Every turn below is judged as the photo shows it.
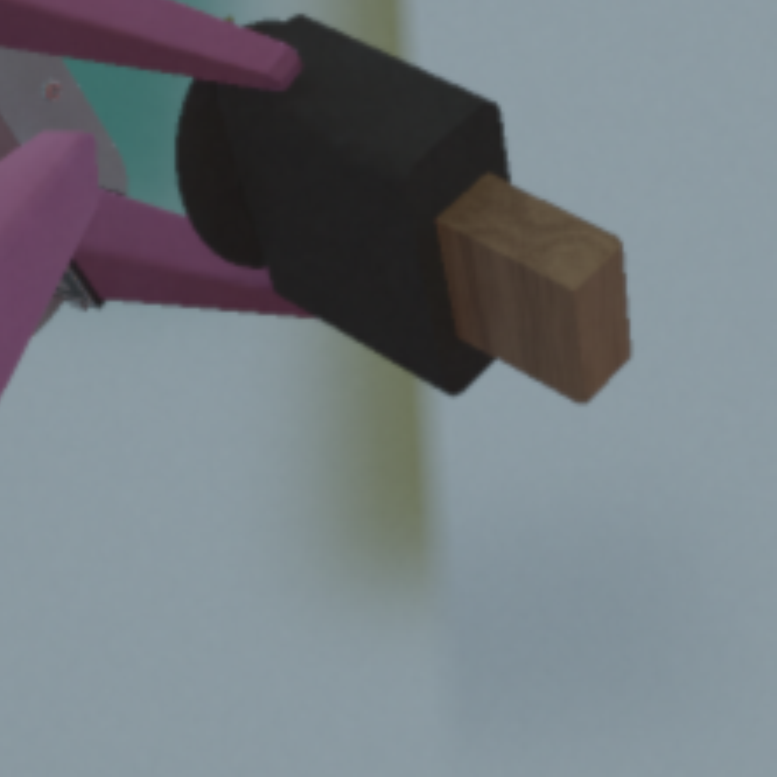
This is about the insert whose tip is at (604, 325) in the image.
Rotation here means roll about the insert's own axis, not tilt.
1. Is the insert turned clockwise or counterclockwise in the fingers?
clockwise
